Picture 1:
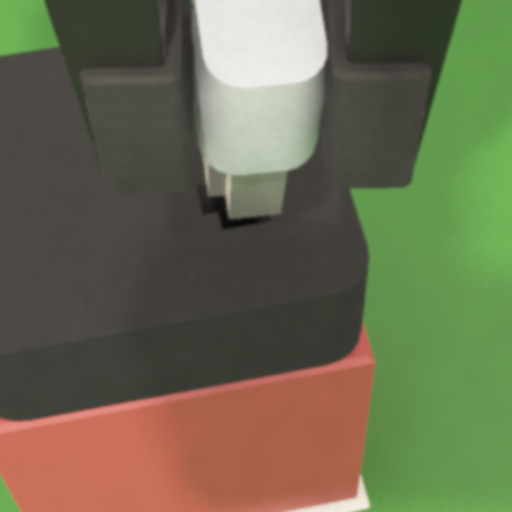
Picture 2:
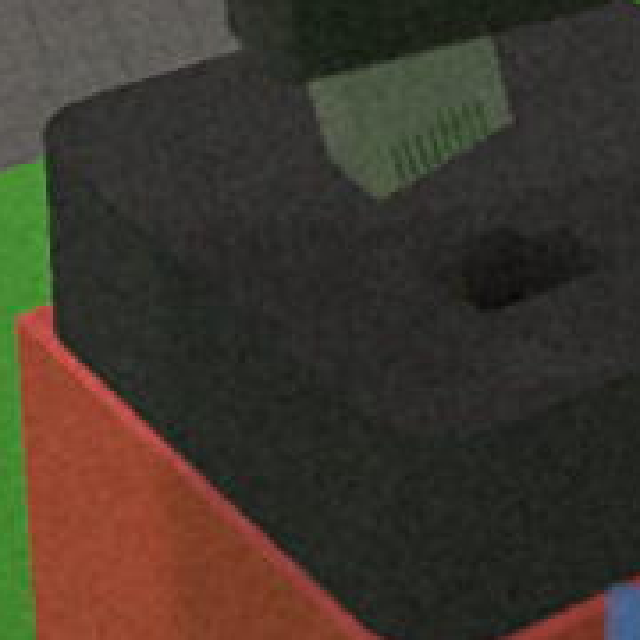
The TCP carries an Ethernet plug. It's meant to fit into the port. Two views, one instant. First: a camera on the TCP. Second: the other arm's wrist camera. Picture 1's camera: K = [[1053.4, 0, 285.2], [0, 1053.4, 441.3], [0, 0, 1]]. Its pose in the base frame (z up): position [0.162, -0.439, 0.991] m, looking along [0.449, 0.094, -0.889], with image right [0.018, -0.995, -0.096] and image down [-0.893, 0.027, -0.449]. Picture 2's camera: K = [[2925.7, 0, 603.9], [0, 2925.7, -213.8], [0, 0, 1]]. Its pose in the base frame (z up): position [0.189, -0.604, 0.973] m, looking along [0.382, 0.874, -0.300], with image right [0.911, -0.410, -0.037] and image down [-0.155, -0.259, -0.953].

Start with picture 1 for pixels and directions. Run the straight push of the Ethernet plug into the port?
Not yet. Tilt the Ethernet plug's back end 3.3° left and 15.8° farther from the camera, pivoting on its leading end. Turn it 3.6° counterclockwise, as seen from its back end. Move the Ethernet plug 1.4 mm left and 9.0 mm farther from the camera. Then guide it straight in.
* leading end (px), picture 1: (248, 175)
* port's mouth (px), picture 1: (239, 193)
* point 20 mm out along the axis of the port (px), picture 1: (232, 86)
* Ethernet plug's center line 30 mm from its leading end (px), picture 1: (259, 37)
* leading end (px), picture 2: (422, 143)
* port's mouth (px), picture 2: (522, 268)
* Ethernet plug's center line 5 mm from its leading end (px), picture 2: (406, 88)
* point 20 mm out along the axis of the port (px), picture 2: (525, 28)
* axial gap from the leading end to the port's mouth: 13.6 mm
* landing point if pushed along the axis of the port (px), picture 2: (422, 306)
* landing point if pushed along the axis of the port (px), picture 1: (252, 242)

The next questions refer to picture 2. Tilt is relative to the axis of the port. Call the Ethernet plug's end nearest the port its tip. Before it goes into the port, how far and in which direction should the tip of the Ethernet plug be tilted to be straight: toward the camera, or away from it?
10.2° toward the camera

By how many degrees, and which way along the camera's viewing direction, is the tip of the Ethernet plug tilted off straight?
10.2° away from the camera
